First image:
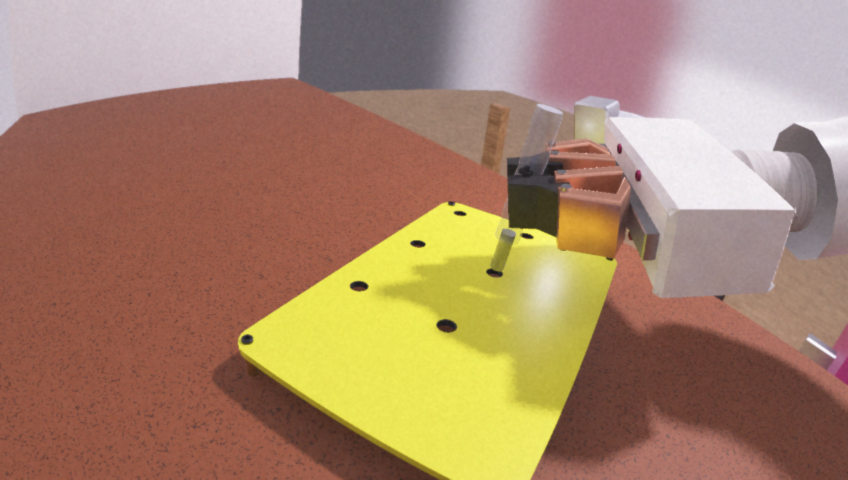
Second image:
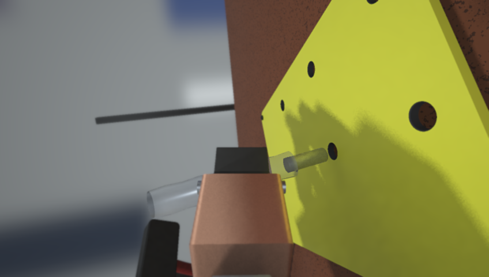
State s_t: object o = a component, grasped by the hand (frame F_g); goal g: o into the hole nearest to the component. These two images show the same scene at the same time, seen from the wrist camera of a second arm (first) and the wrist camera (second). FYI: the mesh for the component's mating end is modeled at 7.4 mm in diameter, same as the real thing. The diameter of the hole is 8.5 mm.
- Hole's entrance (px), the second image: (332, 151)
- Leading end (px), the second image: (324, 154)
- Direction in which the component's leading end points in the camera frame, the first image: [-0.20, 0.83, 0.52]
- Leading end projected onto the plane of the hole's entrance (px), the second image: (331, 153)
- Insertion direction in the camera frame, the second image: [0.97, -0.12, 0.20]

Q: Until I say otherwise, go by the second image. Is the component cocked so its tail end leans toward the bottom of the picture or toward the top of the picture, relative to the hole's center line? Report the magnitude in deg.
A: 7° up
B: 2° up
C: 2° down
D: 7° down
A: D

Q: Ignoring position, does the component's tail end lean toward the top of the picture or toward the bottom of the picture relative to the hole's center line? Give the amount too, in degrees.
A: Down, 7°
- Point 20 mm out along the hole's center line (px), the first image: (501, 239)
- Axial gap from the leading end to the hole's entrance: 4.4 mm
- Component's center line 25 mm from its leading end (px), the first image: (511, 225)

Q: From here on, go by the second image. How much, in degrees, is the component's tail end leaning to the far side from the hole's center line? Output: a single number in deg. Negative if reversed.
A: -1
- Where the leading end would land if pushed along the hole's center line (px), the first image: (495, 274)
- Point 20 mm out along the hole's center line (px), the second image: (296, 156)
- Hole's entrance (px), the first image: (494, 272)
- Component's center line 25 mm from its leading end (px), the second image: (279, 167)

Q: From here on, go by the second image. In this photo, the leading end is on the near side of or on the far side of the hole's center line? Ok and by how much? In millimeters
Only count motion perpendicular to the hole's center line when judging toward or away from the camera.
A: Far side, 1.0 mm

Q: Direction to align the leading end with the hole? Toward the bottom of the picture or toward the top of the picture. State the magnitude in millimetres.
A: Up, 0.9 mm

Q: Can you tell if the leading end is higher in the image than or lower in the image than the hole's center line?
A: Lower
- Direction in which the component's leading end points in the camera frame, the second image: [0.94, -0.23, 0.23]
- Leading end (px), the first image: (496, 267)

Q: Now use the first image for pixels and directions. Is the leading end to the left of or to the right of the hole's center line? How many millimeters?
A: Right, 0.5 mm
